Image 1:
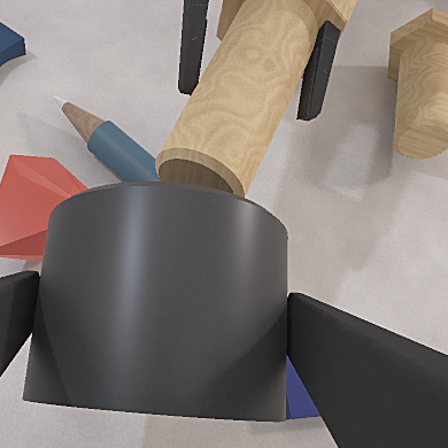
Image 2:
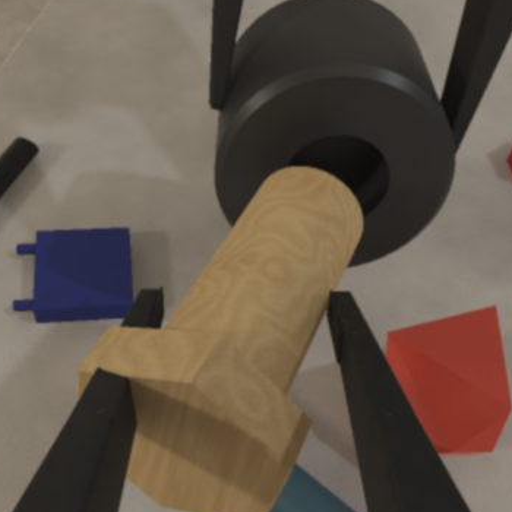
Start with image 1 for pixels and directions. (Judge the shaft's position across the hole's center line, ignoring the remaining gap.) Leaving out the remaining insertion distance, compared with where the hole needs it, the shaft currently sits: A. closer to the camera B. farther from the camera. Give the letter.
B
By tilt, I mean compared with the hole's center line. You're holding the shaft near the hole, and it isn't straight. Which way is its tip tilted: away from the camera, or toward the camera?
toward
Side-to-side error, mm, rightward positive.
7 mm
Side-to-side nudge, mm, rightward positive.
-7 mm
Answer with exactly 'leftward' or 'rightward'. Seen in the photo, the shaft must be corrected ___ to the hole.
leftward
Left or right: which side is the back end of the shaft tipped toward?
Right
